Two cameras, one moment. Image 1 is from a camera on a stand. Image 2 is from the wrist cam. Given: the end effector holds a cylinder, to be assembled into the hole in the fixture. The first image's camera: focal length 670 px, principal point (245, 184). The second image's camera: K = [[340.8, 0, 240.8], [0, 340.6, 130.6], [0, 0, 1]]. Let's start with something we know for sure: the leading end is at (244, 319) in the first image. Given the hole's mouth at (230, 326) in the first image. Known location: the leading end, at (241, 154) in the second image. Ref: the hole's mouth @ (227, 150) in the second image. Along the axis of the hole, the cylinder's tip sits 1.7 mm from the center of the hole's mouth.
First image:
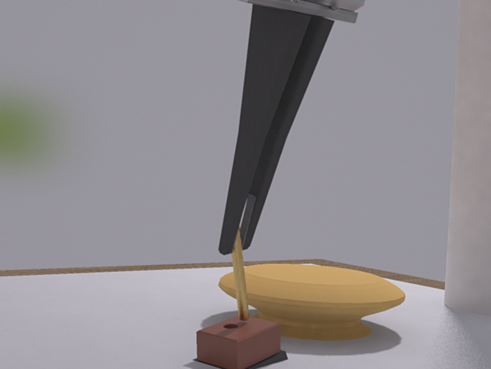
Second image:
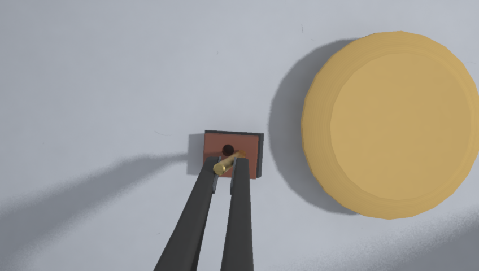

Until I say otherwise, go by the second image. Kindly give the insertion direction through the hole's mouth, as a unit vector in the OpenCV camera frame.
[0.04, -0.05, 1.00]

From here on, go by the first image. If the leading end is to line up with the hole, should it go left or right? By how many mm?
7 mm left

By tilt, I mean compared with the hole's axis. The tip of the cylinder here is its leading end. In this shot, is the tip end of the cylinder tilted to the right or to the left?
It's tilted to the right.

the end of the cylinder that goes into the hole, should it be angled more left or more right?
left

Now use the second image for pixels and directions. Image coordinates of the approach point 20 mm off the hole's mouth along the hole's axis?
(225, 154)

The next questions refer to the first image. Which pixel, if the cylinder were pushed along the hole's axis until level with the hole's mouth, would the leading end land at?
(244, 322)

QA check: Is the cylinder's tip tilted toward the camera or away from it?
The tip is tilted 6° away from the camera.

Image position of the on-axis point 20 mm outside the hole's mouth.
(230, 288)

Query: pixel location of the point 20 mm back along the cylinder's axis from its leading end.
(240, 283)

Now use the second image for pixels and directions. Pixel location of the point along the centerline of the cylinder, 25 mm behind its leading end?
(234, 159)

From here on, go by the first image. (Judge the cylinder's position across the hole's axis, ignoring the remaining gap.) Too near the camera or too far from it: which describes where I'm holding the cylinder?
Too far from it.

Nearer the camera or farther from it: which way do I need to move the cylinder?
Nearer the camera.

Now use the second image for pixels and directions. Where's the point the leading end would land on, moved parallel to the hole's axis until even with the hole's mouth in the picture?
(241, 153)
